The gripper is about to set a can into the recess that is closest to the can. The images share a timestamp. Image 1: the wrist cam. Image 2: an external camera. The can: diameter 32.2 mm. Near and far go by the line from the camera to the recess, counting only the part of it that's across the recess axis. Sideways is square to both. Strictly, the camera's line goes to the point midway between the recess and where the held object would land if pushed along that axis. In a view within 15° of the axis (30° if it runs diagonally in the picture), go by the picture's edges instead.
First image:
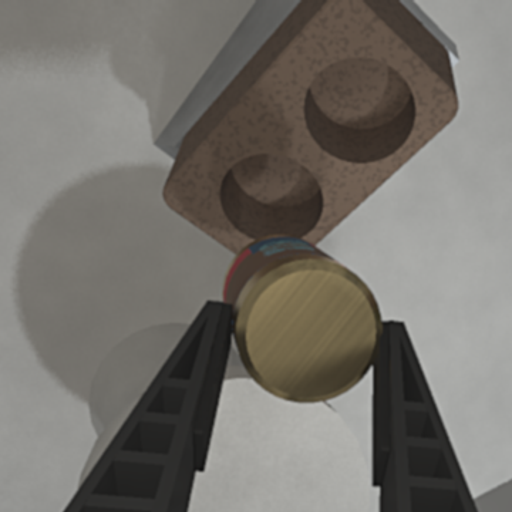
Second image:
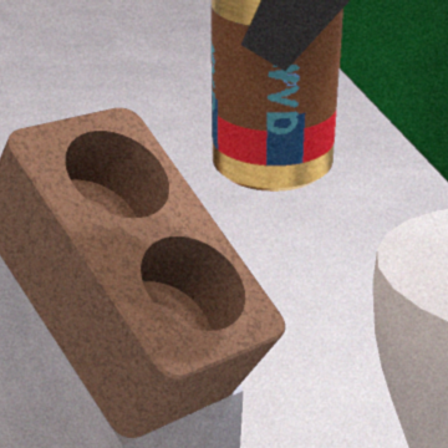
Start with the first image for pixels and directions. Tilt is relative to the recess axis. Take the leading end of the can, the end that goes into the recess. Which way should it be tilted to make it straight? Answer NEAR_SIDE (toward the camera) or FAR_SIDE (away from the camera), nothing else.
NEAR_SIDE

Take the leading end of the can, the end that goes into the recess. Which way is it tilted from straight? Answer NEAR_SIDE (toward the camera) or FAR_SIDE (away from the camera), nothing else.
FAR_SIDE

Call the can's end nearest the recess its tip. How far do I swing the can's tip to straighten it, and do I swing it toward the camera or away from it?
29.7°, toward the camera

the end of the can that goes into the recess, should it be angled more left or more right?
right

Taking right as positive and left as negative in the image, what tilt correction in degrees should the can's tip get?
7.9°

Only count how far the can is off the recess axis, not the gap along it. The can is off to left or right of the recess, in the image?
Right
